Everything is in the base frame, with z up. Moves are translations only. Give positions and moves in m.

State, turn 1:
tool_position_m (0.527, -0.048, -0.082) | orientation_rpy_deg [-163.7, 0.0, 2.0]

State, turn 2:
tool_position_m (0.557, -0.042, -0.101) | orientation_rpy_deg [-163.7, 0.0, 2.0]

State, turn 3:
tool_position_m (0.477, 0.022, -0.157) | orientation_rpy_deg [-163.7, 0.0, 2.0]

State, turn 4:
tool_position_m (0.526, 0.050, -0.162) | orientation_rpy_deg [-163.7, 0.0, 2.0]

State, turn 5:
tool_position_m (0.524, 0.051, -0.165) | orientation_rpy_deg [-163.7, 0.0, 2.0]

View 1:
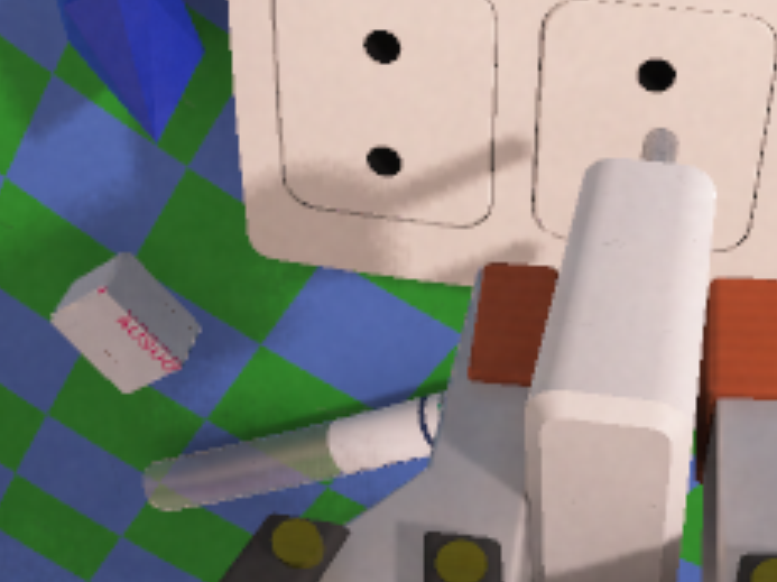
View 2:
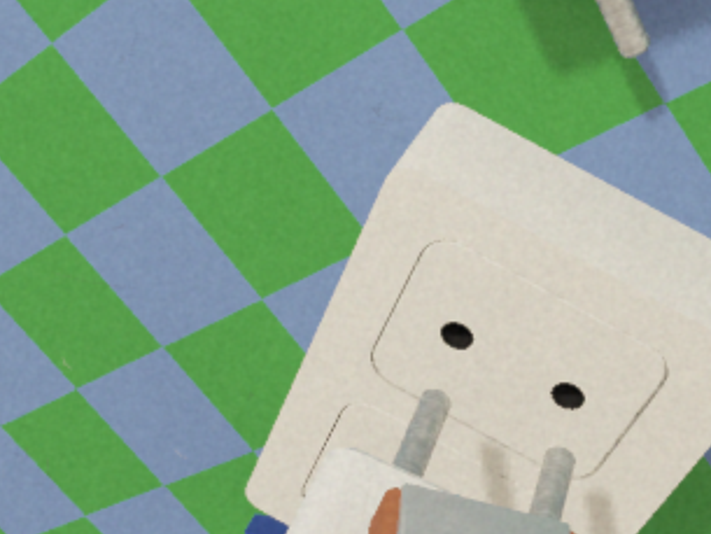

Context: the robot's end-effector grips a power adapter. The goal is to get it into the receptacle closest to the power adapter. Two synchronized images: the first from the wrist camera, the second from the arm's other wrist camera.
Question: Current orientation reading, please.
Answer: [-163.7, 0.0, 2.0]
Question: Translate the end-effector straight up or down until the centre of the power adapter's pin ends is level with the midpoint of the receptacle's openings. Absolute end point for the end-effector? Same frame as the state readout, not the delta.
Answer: (0.524, 0.051, -0.179)
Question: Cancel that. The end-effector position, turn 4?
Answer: (0.526, 0.050, -0.162)
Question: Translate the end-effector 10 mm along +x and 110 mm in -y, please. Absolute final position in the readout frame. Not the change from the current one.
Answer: (0.534, -0.059, -0.165)
